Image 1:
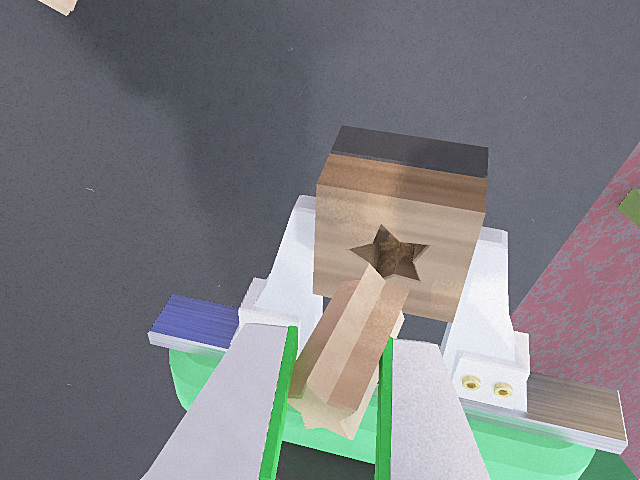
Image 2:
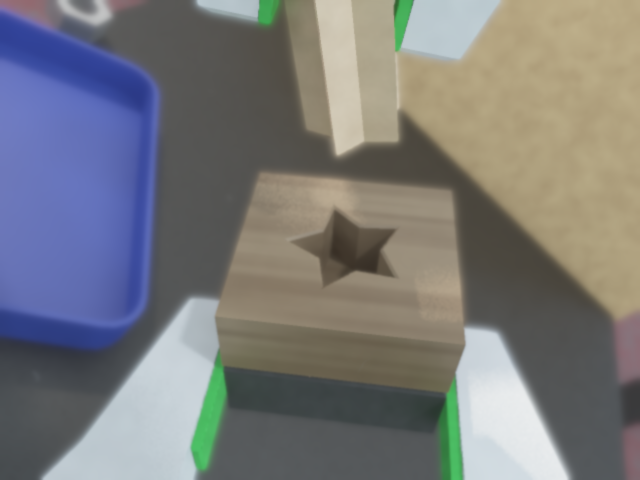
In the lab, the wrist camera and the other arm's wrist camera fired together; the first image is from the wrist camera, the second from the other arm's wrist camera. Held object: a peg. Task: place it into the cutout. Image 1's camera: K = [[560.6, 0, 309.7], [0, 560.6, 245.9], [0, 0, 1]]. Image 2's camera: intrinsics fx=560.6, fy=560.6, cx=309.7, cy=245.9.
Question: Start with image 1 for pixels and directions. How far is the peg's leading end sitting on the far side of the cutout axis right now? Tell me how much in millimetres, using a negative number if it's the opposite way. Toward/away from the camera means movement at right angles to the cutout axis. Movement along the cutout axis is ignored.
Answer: -6

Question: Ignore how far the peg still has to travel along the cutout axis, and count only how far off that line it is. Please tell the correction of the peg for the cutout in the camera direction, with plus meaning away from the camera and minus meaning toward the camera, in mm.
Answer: +6 mm

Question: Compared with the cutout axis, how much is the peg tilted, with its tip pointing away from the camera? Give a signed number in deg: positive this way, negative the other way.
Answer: -1

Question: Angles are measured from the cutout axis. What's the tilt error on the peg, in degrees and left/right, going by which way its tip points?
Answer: 10° right

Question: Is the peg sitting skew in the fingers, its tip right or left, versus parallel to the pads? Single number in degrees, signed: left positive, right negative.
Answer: -17
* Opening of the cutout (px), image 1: (389, 258)
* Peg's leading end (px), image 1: (378, 292)
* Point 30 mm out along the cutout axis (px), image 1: (361, 379)
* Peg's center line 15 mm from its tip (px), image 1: (346, 355)
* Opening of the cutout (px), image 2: (347, 245)
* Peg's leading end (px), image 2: (357, 129)
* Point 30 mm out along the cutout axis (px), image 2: (366, 42)
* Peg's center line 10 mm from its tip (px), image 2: (349, 57)
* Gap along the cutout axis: 16 mm
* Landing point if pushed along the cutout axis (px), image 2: (348, 218)
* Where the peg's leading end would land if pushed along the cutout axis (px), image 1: (391, 235)
